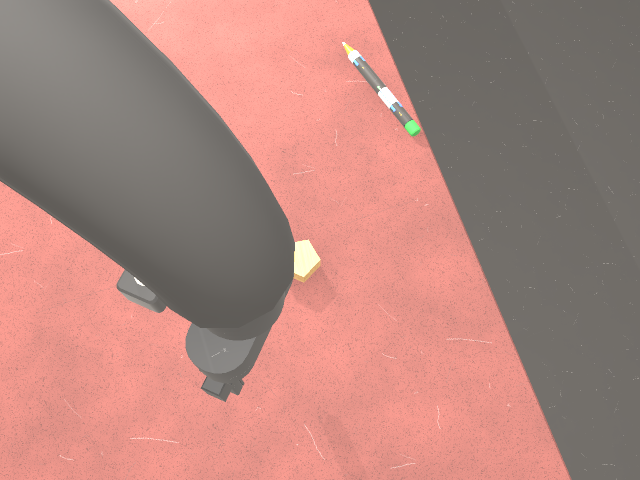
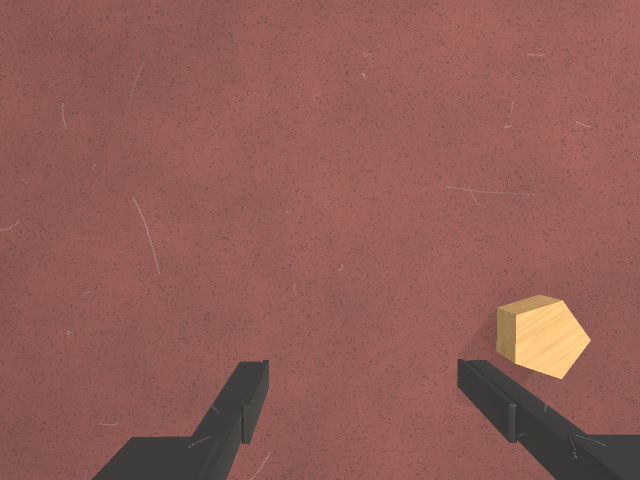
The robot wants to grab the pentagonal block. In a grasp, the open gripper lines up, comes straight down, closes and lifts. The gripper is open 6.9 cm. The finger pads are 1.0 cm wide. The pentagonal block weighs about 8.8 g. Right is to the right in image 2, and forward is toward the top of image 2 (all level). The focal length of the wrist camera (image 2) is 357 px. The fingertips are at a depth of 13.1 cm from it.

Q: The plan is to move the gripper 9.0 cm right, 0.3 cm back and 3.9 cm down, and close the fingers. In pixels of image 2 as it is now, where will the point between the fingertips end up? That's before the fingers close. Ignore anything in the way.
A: [540, 347]

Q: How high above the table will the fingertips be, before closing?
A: 0.9 cm

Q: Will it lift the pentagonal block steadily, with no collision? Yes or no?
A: Yes

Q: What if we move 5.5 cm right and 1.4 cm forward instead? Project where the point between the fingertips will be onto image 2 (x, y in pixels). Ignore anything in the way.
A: [513, 334]

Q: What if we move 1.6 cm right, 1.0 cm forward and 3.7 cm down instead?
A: [387, 322]

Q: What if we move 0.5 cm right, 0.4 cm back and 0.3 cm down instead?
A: [376, 382]

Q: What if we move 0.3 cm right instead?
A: [371, 373]
